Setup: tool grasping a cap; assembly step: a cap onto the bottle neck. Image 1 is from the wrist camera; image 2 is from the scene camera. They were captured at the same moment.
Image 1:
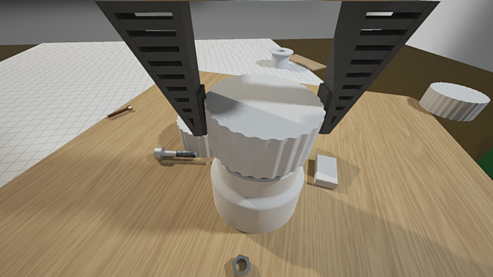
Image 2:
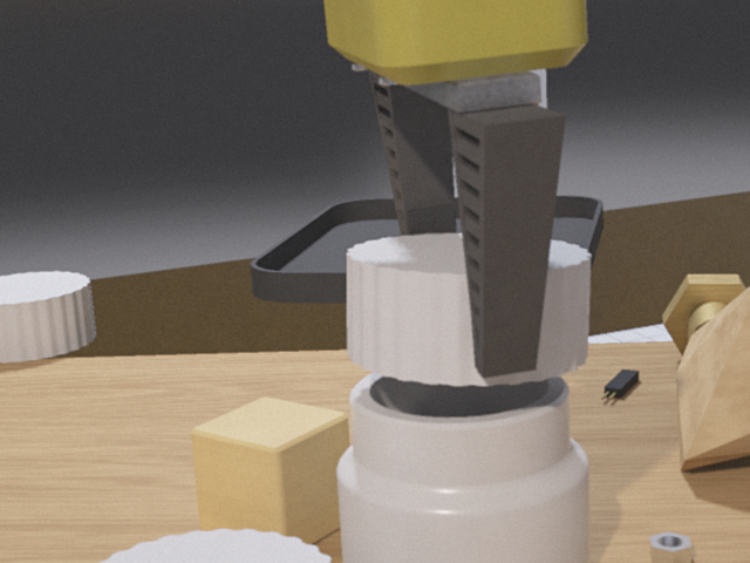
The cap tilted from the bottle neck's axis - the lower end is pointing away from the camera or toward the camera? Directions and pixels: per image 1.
Away
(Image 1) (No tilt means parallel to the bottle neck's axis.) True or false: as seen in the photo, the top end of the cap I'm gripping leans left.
False
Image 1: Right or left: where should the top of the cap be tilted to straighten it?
left
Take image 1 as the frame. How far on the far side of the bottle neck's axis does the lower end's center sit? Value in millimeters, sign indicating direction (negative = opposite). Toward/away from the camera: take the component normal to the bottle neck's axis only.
-2.2
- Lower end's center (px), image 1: (259, 137)
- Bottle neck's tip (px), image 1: (259, 145)
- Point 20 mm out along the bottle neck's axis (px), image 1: (261, 118)
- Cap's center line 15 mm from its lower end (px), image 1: (262, 115)
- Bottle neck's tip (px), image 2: (458, 386)
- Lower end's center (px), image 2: (466, 353)
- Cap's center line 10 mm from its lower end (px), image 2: (467, 312)
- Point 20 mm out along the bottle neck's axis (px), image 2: (455, 307)
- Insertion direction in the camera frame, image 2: [0.06, 0.97, 0.24]
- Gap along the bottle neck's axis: 8.5 mm
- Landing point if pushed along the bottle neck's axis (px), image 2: (468, 386)
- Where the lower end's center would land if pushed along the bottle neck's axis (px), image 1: (258, 148)
